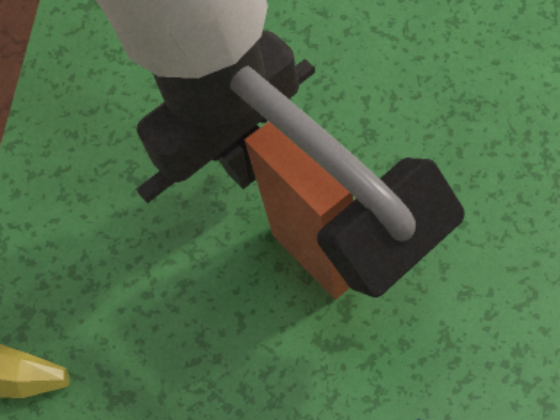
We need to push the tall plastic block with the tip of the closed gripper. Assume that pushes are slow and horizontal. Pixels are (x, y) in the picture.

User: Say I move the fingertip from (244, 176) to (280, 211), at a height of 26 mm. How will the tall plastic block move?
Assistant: It slides along with almost no turn.
